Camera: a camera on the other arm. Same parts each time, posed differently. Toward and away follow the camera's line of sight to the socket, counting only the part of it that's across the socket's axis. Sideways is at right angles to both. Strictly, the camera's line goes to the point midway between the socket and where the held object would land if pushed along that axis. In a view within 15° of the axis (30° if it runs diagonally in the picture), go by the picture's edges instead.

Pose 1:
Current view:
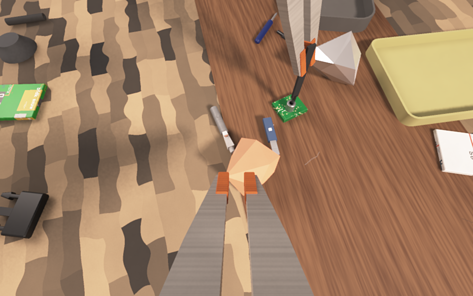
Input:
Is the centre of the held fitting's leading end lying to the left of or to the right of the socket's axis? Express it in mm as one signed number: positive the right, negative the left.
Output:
0.8

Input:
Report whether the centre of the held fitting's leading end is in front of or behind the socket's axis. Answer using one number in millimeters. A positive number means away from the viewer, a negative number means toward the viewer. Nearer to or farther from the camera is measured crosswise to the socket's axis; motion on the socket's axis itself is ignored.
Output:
0.8

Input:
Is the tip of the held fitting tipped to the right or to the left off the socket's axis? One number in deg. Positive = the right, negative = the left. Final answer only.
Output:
1

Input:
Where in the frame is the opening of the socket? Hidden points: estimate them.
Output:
[291, 103]

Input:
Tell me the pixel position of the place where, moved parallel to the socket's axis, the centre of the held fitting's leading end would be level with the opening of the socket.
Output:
[292, 102]

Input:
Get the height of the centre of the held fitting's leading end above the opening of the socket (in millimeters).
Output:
0.8

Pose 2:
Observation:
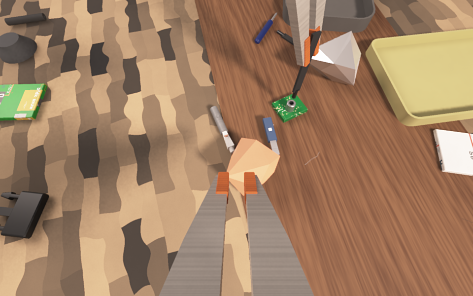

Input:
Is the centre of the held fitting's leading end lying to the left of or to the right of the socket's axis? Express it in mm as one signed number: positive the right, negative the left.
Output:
0.0

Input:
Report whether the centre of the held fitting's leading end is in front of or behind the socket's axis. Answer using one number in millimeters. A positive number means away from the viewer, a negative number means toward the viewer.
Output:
0.0

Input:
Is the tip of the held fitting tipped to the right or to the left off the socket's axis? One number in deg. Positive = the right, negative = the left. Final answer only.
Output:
0

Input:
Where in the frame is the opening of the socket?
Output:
[291, 103]

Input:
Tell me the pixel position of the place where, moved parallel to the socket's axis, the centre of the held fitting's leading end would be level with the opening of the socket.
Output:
[291, 103]

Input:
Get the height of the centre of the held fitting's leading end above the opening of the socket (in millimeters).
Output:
10.3

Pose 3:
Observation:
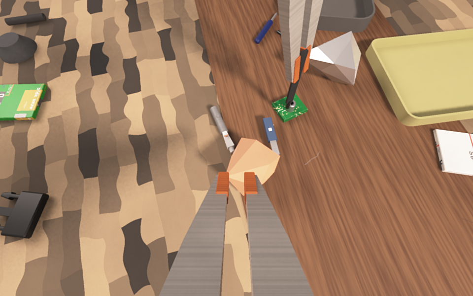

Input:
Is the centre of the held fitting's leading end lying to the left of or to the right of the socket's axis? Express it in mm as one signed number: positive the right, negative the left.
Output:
-2.6

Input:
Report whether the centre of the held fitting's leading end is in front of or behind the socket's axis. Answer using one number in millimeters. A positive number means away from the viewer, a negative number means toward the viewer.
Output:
-8.0

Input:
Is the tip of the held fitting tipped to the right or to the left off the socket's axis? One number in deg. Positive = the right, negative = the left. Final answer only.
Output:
1

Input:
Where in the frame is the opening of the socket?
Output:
[291, 103]

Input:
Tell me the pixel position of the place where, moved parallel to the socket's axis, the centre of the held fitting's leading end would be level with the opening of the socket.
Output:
[287, 108]

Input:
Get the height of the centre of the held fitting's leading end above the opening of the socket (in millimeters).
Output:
1.3

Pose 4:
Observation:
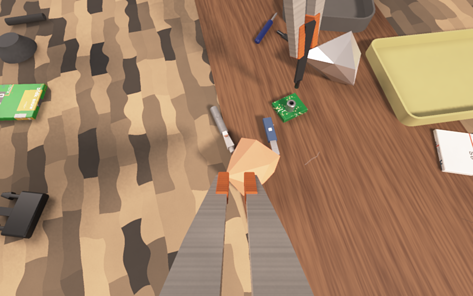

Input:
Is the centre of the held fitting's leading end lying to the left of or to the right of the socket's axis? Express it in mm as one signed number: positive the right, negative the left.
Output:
-0.6

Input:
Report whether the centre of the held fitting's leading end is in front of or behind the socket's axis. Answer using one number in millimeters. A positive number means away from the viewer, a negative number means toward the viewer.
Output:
-0.9

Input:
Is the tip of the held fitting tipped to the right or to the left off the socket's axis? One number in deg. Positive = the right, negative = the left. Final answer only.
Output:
4

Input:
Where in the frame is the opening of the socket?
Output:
[291, 103]

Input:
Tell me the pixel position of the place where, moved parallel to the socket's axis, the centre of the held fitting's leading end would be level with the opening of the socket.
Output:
[290, 103]

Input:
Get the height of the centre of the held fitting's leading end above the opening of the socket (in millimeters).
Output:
27.2

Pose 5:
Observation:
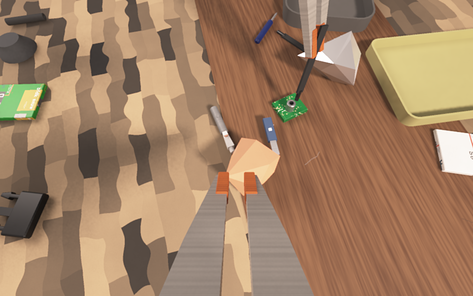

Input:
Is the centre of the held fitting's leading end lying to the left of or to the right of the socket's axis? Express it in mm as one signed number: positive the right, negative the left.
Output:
3.7

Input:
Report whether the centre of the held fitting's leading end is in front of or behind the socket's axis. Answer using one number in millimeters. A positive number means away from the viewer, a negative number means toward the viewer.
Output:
4.2

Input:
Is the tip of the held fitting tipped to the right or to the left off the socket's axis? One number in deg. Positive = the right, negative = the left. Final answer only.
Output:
0

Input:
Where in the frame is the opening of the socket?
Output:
[291, 103]

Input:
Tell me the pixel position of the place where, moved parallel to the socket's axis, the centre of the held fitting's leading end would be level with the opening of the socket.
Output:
[295, 101]

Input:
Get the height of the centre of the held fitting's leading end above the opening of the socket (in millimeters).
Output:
2.0

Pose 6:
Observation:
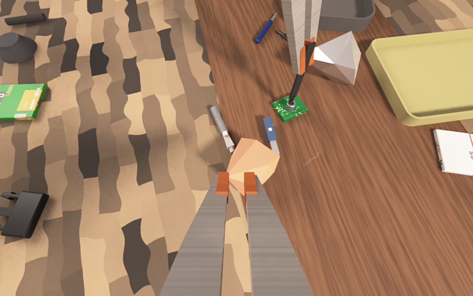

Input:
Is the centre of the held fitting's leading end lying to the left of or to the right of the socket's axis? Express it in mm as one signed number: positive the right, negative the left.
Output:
-1.1

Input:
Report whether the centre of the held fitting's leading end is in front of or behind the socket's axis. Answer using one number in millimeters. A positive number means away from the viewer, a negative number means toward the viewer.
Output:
-0.9

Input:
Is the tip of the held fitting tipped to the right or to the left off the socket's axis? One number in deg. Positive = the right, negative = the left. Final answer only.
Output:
0

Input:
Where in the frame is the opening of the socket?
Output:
[291, 103]

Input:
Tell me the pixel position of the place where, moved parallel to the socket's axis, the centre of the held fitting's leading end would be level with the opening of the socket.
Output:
[290, 103]

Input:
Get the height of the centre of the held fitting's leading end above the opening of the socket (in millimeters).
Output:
0.2

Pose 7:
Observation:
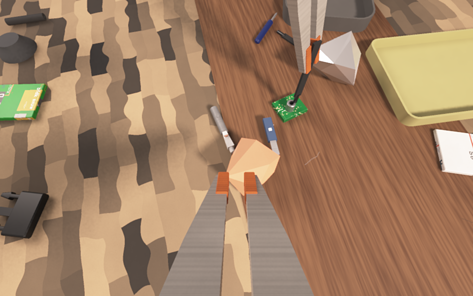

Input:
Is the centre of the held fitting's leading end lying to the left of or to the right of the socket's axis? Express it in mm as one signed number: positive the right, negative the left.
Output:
3.0

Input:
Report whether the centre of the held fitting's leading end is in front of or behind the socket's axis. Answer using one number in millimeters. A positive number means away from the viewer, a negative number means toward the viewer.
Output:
2.7

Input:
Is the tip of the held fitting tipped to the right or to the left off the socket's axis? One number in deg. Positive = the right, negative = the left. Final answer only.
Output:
0

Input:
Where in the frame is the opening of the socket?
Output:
[291, 103]

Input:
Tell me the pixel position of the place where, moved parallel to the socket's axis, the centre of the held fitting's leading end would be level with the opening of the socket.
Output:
[294, 101]

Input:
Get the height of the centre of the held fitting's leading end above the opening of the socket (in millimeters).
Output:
0.6
